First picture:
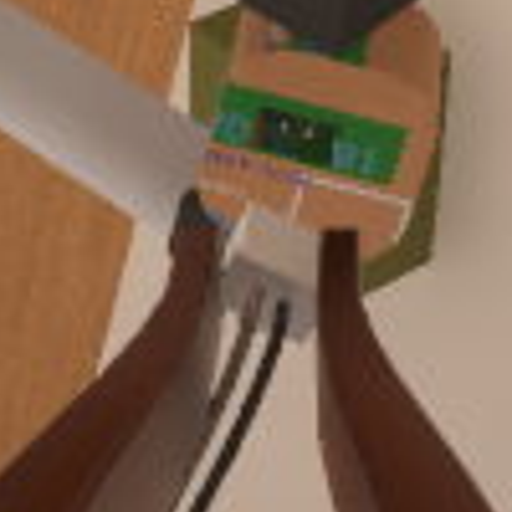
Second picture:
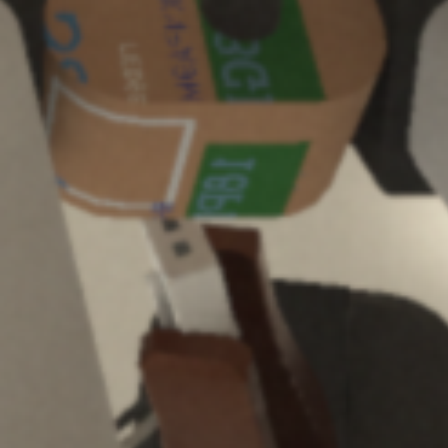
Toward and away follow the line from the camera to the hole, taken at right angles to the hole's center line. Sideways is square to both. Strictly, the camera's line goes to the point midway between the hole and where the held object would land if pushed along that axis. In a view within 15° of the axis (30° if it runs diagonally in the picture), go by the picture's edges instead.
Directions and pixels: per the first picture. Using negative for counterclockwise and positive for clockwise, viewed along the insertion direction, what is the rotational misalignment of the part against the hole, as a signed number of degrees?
+13°
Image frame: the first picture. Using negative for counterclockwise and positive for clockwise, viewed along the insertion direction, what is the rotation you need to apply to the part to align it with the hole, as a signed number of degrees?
-13°
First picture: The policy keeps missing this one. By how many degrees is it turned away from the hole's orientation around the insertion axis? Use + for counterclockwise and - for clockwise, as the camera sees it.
-13°
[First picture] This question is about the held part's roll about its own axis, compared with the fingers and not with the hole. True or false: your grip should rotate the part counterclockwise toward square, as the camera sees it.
True
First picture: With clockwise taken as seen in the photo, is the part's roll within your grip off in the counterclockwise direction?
No
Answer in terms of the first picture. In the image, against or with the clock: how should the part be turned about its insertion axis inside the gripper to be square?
against the clock
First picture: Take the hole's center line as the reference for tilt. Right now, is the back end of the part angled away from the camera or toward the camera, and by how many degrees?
Toward the camera, 16 degrees
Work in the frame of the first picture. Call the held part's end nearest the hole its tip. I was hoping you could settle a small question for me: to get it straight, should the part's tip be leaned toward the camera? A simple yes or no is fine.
Yes
